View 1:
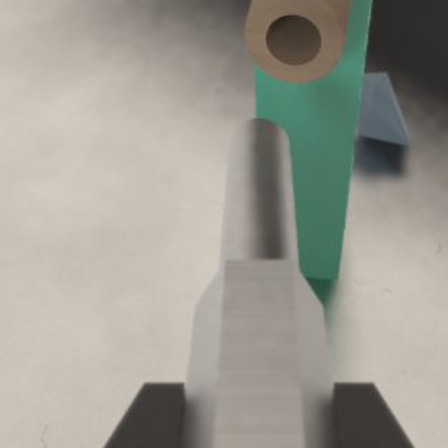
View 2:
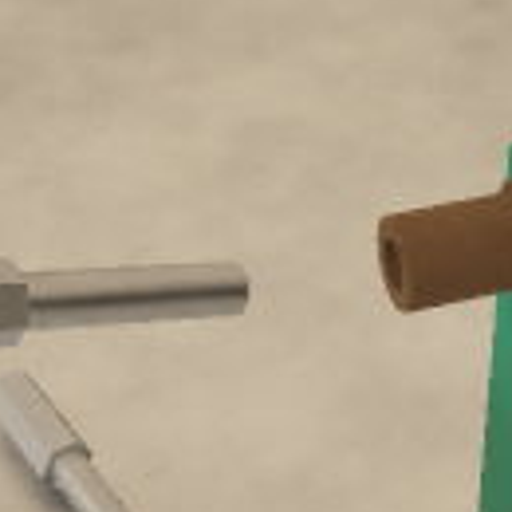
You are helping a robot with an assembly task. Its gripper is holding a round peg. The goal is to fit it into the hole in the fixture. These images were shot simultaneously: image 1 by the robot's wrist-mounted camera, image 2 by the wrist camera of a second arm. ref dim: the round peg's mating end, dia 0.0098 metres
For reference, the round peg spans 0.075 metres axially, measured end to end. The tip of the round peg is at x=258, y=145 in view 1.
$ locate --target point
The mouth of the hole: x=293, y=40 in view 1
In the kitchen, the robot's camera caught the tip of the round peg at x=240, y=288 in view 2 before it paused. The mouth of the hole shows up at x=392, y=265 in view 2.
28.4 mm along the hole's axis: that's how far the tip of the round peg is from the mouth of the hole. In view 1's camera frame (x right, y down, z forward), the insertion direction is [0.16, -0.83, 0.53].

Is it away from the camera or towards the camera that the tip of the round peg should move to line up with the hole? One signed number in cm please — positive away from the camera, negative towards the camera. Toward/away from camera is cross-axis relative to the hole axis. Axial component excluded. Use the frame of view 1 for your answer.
0.02

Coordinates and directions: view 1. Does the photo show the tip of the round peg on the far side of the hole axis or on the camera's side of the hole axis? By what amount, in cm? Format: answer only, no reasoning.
0.02 cm to the camera's side

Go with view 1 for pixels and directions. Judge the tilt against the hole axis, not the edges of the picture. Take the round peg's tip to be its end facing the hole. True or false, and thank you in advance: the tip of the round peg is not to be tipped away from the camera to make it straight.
True

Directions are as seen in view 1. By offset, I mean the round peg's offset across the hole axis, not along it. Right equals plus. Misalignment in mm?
-1.8 mm

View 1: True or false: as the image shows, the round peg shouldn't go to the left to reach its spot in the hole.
True

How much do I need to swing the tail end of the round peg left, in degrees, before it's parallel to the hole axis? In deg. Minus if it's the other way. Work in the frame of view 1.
6

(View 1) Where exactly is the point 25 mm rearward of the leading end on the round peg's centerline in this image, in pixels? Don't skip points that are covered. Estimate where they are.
x=258, y=227

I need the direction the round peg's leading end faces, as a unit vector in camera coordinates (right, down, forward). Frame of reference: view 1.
[0.00, -0.65, 0.76]

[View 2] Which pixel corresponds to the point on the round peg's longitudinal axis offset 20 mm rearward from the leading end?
x=137, y=294

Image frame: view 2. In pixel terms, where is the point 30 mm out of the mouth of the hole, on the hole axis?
x=234, y=297

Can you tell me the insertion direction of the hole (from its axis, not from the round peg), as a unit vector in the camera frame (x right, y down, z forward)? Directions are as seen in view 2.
[0.94, -0.22, 0.27]

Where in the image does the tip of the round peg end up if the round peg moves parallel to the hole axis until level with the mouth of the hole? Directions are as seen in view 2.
x=389, y=257

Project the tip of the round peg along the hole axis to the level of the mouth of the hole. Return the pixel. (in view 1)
x=284, y=37
